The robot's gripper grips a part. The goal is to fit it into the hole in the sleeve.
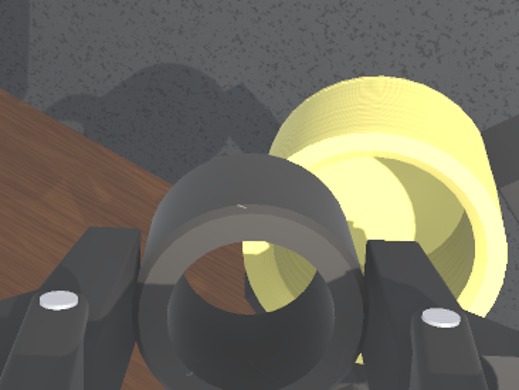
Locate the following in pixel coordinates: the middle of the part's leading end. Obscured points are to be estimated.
(249, 250)
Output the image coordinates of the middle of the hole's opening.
(372, 254)
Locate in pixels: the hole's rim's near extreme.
(393, 163)
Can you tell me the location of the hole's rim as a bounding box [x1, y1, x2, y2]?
[272, 161, 475, 340]
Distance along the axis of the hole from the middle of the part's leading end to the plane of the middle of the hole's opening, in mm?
4 mm
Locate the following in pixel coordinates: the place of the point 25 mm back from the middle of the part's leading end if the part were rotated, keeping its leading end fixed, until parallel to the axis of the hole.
(223, 328)
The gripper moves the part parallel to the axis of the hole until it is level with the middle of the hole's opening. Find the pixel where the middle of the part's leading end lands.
(252, 240)
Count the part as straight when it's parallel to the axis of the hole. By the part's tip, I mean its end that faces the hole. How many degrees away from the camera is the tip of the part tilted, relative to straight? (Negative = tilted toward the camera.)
8°
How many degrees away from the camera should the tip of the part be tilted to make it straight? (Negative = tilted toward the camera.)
-8°
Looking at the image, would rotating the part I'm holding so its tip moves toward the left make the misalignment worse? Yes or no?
Yes
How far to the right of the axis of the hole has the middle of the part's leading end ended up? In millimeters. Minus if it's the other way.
-22
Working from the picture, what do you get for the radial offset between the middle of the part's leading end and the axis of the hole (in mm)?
22 mm
